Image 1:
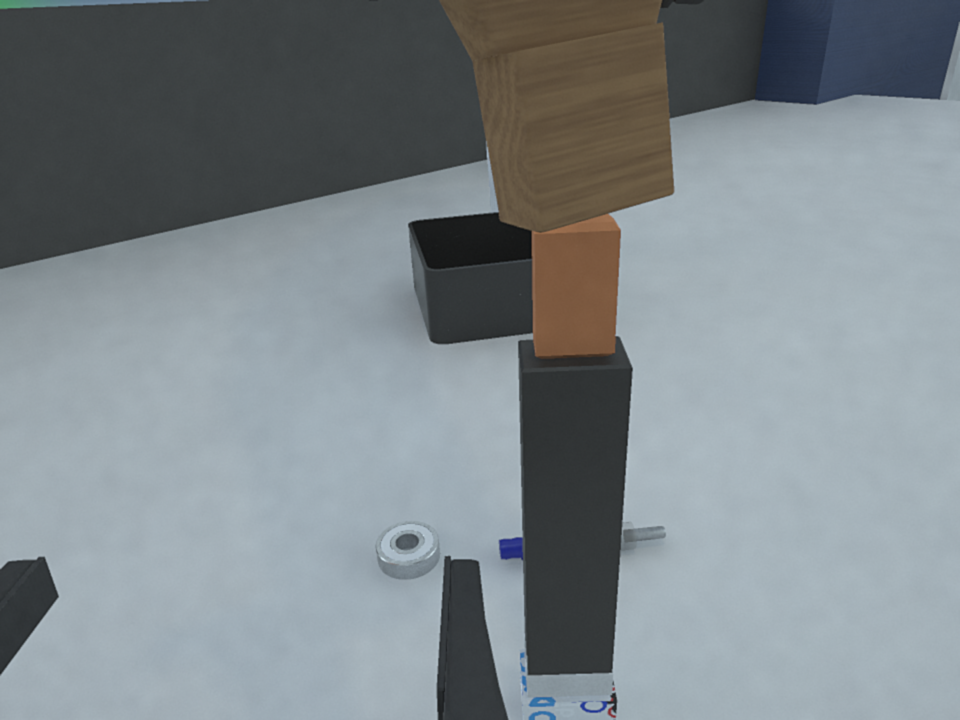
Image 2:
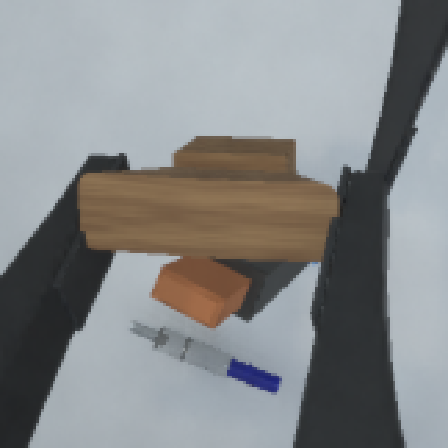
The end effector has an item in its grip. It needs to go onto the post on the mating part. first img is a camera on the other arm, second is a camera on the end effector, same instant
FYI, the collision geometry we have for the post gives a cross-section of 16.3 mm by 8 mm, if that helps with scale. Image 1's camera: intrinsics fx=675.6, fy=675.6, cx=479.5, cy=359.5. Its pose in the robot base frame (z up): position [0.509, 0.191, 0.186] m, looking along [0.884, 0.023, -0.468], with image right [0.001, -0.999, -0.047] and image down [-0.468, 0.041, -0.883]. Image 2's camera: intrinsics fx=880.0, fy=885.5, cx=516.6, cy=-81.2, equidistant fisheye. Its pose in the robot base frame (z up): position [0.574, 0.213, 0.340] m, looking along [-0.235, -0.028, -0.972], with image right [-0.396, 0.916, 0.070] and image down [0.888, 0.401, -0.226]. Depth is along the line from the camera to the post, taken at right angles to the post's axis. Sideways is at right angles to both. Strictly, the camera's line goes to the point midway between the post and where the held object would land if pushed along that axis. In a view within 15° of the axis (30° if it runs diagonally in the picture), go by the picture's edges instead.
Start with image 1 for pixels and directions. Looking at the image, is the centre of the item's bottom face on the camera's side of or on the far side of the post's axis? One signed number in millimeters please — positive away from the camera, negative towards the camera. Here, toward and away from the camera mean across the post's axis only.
-35.4
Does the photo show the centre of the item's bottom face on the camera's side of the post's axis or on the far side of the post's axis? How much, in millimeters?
Camera's side, 35.4 mm
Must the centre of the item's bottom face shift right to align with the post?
No
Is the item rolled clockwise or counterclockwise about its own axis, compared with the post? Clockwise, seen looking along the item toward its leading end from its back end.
Counterclockwise
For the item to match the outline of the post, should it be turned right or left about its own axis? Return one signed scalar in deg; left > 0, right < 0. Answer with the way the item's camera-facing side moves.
23.8
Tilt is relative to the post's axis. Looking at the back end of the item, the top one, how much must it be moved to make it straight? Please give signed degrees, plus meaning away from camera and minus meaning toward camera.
-3.2°
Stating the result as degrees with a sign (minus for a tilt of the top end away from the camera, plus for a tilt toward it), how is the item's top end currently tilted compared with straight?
-3.2°
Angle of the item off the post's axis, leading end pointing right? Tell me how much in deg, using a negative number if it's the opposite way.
8.3
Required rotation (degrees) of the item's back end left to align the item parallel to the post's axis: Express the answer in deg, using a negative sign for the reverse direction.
-8.3
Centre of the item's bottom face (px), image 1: (585, 208)
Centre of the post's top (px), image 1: (575, 219)
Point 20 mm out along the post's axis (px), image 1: (577, 110)
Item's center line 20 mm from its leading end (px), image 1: (566, 52)
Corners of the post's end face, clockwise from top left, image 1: (539, 217), (608, 213), (613, 221), (541, 224)
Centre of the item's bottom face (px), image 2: (245, 168)
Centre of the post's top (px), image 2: (185, 299)
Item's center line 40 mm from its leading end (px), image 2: (211, 211)
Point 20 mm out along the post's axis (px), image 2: (156, 317)
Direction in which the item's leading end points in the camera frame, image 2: [-0.16, 0.10, 0.98]
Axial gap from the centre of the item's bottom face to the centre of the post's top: 12.0 mm
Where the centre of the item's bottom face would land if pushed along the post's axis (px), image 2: (258, 165)
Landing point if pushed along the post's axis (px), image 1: (583, 288)
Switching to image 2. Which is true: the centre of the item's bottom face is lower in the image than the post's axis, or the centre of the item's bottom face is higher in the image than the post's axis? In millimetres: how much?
Higher, 20.0 mm
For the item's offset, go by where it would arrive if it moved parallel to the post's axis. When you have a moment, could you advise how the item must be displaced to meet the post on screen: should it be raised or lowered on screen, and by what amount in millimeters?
Lowered, 20.0 mm
